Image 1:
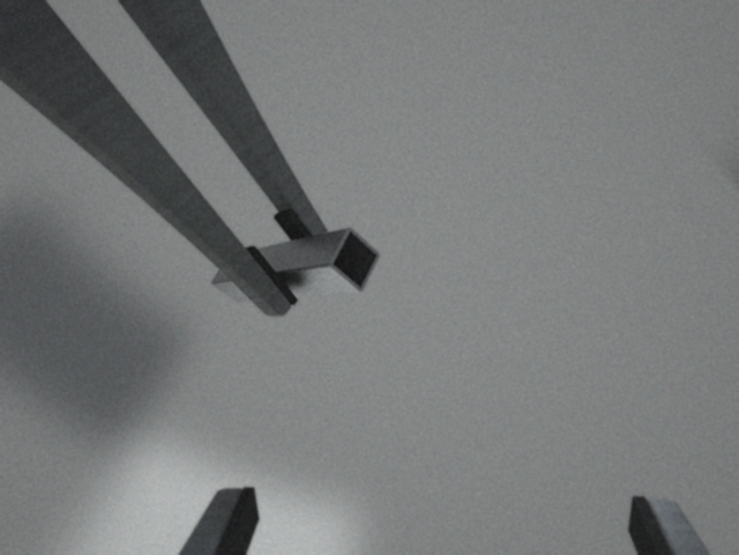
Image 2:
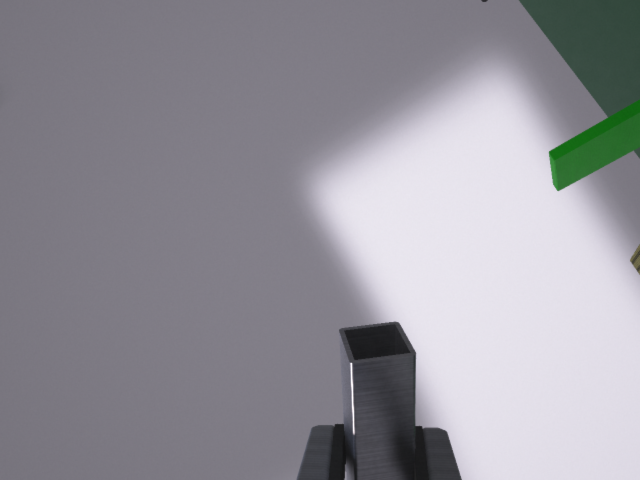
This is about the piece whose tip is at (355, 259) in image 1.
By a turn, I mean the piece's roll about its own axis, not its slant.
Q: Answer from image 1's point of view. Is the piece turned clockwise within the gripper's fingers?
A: no
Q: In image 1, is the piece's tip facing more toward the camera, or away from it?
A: toward
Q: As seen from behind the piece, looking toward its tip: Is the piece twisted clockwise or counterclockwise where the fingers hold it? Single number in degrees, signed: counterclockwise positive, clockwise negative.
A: -14
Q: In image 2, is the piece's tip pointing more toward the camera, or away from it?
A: toward
